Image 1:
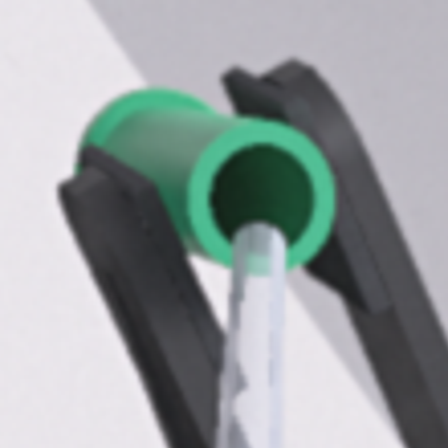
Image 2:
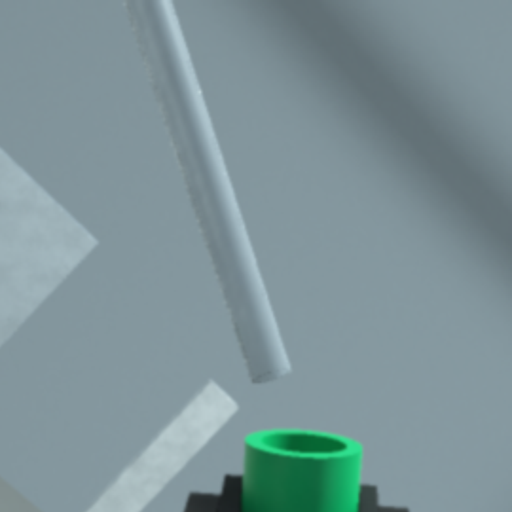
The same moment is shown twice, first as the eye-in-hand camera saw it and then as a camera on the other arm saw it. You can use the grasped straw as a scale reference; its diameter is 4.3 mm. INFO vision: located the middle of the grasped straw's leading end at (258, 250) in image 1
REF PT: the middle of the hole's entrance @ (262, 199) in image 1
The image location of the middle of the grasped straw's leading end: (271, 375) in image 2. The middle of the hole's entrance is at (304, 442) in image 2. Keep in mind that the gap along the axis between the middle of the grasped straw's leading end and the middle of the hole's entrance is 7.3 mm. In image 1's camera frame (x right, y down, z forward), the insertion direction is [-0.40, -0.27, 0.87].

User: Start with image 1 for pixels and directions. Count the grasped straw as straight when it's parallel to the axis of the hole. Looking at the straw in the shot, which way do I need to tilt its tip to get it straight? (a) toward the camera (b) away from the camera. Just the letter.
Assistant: a
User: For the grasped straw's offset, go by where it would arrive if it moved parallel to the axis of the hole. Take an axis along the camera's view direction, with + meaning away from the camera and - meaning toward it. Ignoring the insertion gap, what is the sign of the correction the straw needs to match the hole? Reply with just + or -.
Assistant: +
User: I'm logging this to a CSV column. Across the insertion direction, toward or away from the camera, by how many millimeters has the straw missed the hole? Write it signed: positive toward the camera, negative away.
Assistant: 1.6
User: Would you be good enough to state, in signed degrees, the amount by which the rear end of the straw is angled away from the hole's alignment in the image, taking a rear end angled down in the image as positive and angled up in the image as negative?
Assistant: +16°
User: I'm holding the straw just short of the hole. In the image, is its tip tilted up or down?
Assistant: Up
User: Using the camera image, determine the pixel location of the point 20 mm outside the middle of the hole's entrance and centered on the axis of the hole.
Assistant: (339, 219)
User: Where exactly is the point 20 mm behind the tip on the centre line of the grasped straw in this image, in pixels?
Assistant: (255, 329)
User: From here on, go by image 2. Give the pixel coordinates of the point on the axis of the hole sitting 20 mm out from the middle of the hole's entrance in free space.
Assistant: (316, 254)
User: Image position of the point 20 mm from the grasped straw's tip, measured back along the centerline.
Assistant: (207, 184)
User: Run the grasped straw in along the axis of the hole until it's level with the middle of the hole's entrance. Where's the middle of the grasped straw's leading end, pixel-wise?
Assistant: (267, 444)
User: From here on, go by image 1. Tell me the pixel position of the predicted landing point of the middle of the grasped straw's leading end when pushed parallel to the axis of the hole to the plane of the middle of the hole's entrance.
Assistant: (232, 242)
